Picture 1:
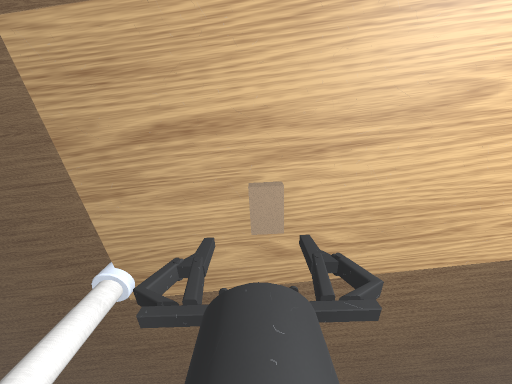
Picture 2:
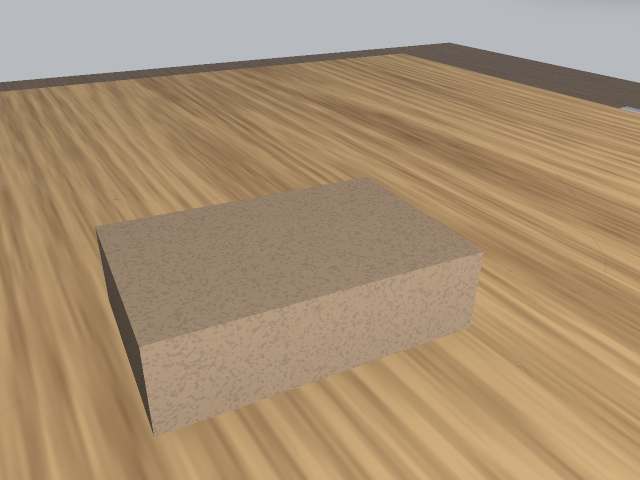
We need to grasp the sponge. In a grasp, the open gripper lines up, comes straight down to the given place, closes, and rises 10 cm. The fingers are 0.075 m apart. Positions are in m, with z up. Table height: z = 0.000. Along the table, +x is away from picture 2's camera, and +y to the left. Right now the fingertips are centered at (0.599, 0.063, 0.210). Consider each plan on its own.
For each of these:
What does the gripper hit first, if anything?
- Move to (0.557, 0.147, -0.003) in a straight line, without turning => The sponge
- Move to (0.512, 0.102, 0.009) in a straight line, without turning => The sponge
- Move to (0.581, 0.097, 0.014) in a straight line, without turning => The sponge
